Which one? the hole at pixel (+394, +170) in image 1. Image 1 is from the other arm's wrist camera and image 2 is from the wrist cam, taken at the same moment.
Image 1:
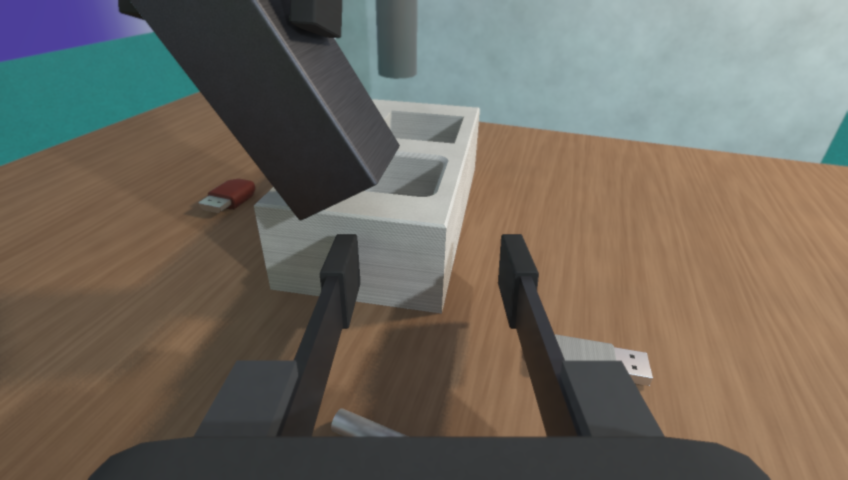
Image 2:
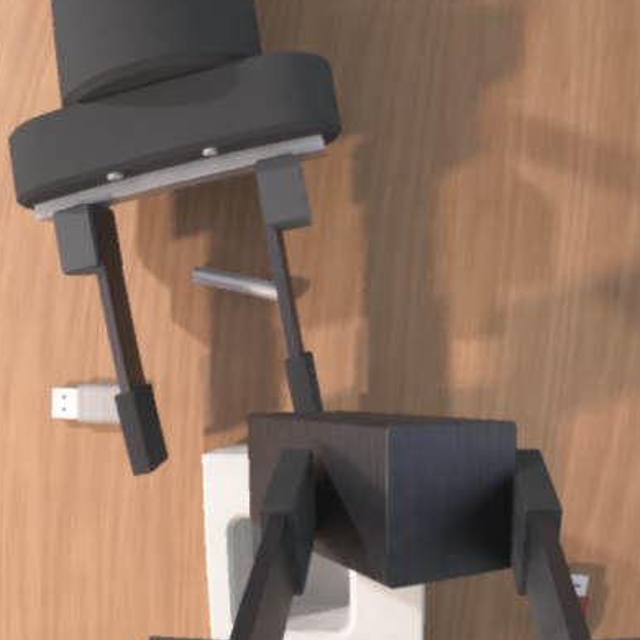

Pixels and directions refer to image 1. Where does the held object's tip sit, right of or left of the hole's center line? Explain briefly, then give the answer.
Tip at [352, 182], hole at [394, 170]
Gap along the axis ≈ 13.0 mm
Pushed straight in, it lands at [354, 212]
Its miss has a component of 41.5 px left
Scale that way ≈ 2.4 px/mm
Offset = 41.5 / 2.4 = 17.3 mm
So: left

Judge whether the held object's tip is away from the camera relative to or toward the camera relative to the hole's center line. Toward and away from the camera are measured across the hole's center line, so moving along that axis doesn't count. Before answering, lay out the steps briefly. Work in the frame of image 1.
Image 1: tip at [352, 182], hole at [394, 170]
Image 2: tip at [299, 465], hole at [290, 577]
Let g be the gap along the axis, d the offset away from image 1's camera, and s the offset to the right in image 1
s ≈ -17.3 mm
In image 1 it looks -4.1 mm out along the axis: 0.91 g + 0.42 d + 0.02 s = -4.1
In image 2 it looks -16.0 mm across the axis (right is positive): 0.74 d - 0.67 s = -16.0
Solving: g = 13.1 mm, d = -37.3 mm
So: toward

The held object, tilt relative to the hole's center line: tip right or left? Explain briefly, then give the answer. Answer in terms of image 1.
Tip at [352, 182]
50 mm back along its center line: [266, 56]
If it were straight, that would be at [342, 36]
The difference has a component of 81.2 px left
At about 3.22 px/mm, that's 81.2 / 3.22 = 25.2 mm
Its rear end leans asin(25.2 / 50) = 30° that way, so its tip points right
So: right

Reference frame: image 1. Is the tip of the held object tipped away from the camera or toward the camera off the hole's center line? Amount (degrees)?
toward, 9°

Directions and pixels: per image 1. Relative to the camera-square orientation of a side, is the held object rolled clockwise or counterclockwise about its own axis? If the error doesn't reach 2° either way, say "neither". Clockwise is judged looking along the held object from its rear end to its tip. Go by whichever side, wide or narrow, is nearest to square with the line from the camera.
clockwise
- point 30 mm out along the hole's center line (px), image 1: [393, 105]
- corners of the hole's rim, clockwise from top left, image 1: [364, 149], [445, 157], [431, 196], [335, 185]
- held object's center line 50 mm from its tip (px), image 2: [374, 483]
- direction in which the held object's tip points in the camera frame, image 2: [-0.52, -0.06, 0.85]
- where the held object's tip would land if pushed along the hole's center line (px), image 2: [304, 461]

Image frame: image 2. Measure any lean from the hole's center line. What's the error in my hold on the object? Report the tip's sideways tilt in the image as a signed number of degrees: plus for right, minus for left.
-32°

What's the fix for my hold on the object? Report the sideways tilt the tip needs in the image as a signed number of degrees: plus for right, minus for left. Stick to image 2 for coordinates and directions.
32°
